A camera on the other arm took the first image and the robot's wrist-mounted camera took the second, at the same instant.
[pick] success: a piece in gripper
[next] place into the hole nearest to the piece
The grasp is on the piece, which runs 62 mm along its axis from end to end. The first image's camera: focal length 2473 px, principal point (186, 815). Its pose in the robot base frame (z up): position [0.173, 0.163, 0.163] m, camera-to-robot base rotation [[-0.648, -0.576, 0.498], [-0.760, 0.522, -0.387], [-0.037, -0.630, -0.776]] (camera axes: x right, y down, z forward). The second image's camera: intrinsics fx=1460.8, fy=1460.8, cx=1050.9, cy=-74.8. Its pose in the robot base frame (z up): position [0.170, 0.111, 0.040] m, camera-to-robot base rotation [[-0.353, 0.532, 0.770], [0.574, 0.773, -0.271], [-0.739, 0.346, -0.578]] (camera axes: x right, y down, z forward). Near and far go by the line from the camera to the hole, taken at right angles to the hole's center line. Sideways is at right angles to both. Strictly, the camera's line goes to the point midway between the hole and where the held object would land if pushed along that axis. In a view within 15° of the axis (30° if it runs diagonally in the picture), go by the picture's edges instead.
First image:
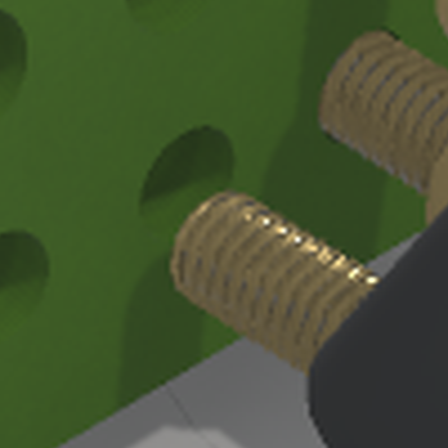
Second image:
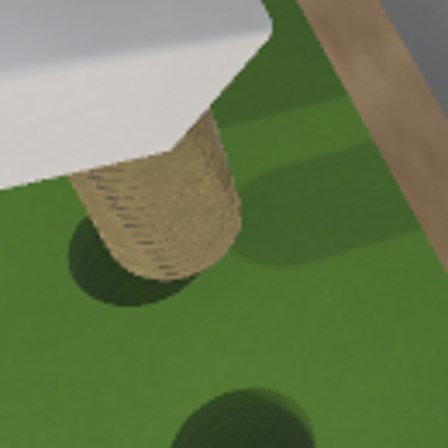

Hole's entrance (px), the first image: (187, 184)
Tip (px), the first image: (211, 243)
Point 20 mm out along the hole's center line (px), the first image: (349, 297)
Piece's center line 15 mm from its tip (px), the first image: (335, 321)
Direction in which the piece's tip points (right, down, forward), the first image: [-0.66, -0.54, 0.52]
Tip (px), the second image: (176, 225)
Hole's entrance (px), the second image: (141, 245)
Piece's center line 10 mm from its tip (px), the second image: (155, 177)
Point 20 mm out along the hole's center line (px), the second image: (107, 147)
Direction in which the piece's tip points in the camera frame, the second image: [-0.31, 0.53, 0.79]
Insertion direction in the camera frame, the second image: [-0.35, 0.53, 0.77]
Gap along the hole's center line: 4.7 mm
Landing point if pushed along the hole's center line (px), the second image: (182, 246)
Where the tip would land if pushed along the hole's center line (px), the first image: (175, 218)
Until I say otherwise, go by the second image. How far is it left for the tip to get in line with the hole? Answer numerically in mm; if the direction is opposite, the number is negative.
2.8
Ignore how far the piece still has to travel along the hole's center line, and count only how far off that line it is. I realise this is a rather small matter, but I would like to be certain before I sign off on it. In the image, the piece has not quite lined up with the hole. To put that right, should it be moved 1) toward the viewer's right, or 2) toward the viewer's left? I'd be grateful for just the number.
2
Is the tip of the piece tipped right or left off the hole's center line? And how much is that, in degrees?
Right, 3°
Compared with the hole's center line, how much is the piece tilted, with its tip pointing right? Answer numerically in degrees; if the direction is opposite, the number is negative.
3
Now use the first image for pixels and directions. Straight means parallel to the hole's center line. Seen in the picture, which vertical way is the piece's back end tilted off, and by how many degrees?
Up, 2°
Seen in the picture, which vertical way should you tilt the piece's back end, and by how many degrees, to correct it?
Down, 2°
